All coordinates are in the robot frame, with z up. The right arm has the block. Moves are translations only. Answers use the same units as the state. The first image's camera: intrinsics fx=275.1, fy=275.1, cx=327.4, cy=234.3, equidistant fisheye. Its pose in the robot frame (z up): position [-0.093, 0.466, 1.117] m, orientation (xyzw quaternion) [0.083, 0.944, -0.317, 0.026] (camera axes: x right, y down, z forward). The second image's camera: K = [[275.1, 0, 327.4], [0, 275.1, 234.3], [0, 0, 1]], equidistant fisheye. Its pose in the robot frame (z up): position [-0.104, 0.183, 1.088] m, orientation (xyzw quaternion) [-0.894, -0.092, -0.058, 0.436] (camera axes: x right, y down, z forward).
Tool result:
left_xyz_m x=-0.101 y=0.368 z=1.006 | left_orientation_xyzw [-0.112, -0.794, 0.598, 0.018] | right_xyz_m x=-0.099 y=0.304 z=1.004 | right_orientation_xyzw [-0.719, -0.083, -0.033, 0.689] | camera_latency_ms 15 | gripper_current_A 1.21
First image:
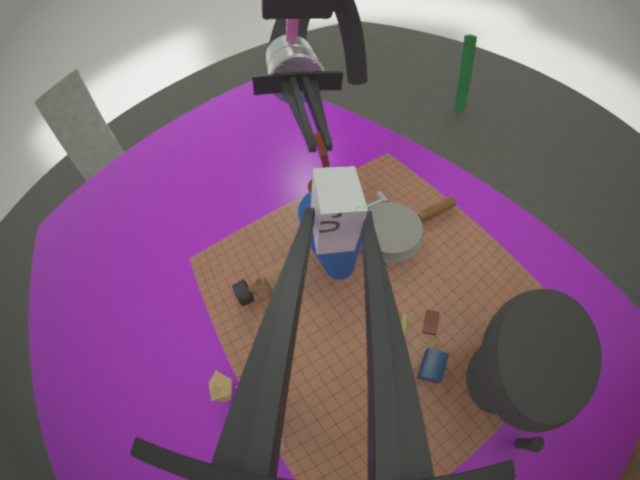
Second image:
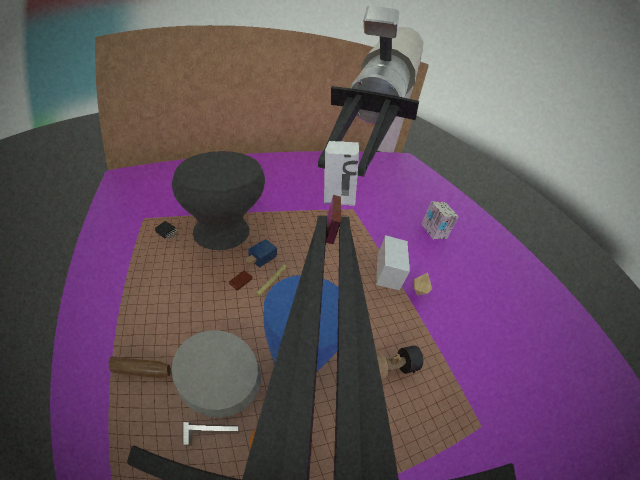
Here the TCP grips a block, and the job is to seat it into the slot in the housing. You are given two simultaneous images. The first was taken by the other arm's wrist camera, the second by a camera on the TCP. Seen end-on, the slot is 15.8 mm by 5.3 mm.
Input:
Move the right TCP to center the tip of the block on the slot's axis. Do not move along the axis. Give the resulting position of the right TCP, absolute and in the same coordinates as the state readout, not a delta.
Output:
x=-0.094 y=0.304 z=1.008

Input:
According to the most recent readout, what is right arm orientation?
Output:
[-0.719, -0.083, -0.033, 0.689]

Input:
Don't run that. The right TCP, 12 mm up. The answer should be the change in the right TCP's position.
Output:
x=0.000 y=0.000 z=0.012
